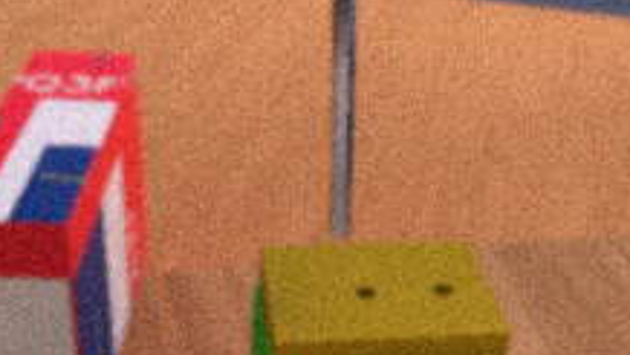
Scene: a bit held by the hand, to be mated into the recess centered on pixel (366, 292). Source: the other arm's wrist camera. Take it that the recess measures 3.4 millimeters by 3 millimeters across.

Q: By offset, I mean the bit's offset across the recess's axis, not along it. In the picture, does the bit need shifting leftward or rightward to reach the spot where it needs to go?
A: It needs shifting rightward.

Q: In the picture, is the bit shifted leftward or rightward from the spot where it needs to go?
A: It's shifted leftward.

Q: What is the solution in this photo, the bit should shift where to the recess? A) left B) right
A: B

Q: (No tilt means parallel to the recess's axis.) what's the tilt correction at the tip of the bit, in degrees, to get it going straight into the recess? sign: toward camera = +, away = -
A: -7.3°

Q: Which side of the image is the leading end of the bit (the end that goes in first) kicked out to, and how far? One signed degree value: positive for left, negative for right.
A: -2.6°

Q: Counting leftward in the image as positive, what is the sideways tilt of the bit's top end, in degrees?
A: 2.6°

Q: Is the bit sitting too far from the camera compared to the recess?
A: No

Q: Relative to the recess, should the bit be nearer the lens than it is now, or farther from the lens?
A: Farther

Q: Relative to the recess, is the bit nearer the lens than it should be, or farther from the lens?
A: Nearer
